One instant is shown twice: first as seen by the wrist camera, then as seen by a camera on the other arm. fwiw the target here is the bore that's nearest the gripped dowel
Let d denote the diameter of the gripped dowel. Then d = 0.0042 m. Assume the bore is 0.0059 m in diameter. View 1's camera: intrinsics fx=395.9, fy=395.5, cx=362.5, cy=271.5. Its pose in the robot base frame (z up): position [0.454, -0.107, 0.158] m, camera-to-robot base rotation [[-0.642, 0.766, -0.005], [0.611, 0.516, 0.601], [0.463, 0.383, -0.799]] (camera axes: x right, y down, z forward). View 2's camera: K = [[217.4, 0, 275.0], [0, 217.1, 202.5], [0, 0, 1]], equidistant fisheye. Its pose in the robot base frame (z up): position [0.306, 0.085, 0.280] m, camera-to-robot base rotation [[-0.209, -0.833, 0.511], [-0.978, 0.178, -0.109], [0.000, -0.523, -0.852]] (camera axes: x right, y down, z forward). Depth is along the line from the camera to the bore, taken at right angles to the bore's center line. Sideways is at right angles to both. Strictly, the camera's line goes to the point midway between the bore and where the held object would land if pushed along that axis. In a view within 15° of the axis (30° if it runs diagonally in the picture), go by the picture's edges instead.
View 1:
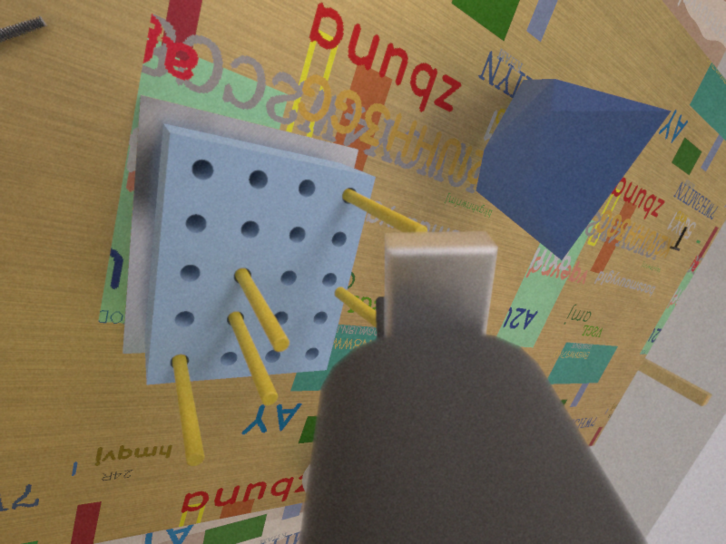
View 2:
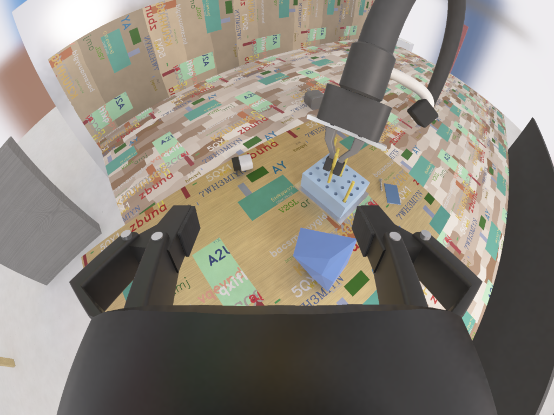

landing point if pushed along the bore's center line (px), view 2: (327, 186)

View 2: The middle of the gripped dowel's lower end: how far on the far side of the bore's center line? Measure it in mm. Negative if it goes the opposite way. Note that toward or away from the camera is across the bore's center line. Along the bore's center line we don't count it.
+1
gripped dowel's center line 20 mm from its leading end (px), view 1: (371, 316)
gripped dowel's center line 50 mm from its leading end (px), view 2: (334, 160)
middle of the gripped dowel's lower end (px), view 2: (328, 182)

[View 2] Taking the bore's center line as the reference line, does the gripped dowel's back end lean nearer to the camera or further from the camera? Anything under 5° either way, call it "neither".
nearer

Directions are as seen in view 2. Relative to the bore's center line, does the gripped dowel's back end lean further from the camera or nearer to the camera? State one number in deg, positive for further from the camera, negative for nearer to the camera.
-6.8
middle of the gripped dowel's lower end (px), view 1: (338, 291)
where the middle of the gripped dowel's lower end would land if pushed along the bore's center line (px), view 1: (327, 280)
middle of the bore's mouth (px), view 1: (329, 280)

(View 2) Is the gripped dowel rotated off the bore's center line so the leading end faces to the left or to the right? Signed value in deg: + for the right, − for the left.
+0.8
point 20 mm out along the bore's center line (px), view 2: (329, 178)
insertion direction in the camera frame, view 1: [-0.46, -0.38, 0.80]
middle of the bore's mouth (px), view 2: (327, 186)
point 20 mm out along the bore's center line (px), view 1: (353, 303)

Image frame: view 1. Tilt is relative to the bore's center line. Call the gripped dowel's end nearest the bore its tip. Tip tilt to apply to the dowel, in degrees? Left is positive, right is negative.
-5.7°
